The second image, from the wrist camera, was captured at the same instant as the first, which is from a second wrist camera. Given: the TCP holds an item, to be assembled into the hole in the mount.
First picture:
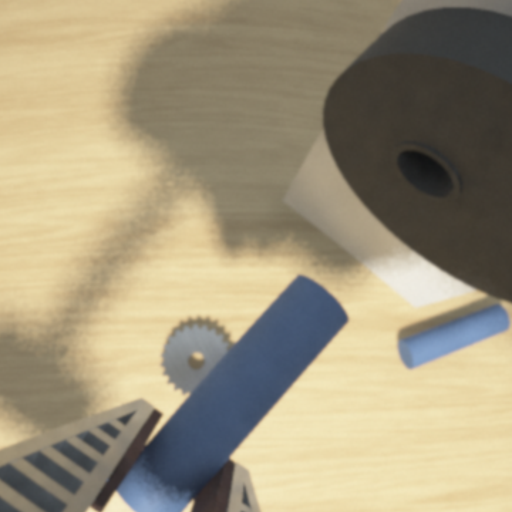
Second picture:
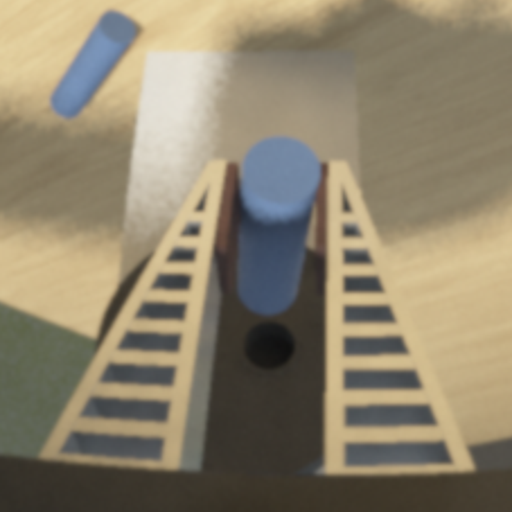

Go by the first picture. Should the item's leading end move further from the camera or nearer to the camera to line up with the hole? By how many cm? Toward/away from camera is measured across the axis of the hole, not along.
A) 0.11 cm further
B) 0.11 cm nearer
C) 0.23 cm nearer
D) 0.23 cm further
C
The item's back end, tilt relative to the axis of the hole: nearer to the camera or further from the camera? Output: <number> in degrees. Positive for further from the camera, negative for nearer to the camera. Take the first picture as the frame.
-1
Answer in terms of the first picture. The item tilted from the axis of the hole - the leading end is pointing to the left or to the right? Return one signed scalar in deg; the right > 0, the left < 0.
+5
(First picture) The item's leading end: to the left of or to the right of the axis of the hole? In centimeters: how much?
left, 0.16 cm
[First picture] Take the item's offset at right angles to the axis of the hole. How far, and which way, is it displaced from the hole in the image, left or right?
1.6 mm left
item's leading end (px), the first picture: (322, 299)
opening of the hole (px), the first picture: (424, 174)
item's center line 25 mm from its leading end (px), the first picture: (247, 382)
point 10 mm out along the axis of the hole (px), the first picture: (404, 201)
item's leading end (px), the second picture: (267, 286)
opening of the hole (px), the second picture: (269, 345)
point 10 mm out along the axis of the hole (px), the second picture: (267, 334)
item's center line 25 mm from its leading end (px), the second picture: (272, 246)
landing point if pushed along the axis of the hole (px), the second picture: (273, 337)
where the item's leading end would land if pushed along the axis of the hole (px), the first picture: (416, 174)
